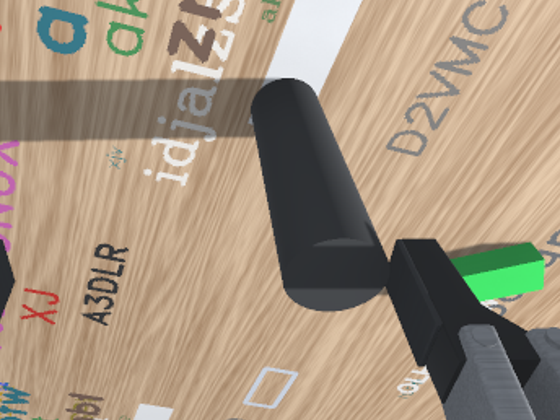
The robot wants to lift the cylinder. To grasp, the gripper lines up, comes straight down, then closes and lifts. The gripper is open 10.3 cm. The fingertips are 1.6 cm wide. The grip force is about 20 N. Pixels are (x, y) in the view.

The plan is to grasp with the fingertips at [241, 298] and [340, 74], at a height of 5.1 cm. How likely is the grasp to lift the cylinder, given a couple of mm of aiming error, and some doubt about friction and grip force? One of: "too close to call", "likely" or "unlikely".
likely
